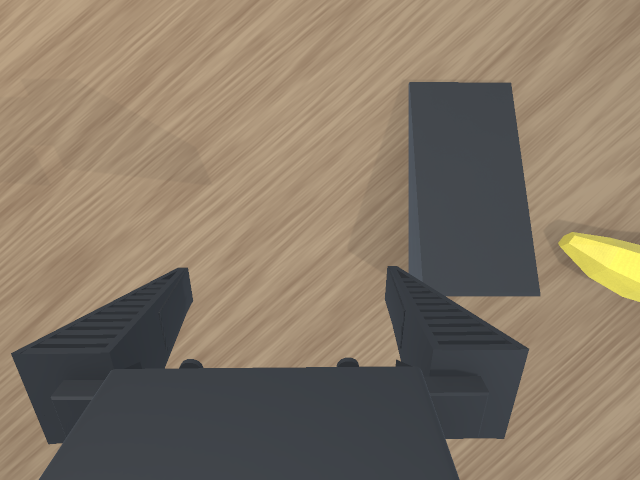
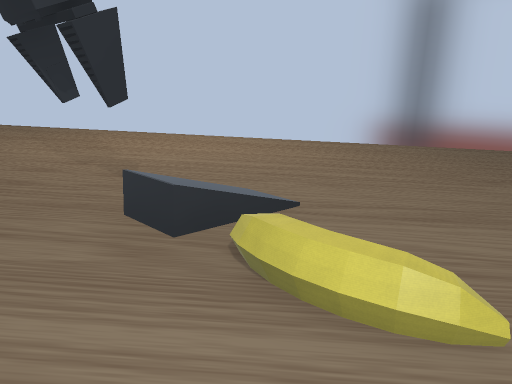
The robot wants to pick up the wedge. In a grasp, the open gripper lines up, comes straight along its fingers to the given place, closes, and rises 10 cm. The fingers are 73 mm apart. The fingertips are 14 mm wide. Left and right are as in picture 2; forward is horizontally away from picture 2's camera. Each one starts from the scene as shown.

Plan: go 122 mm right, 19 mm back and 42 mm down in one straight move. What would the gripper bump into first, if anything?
Nothing

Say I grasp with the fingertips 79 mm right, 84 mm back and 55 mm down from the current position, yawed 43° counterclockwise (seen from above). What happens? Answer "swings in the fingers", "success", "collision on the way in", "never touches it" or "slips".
slips

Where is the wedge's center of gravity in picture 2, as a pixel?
(201, 199)
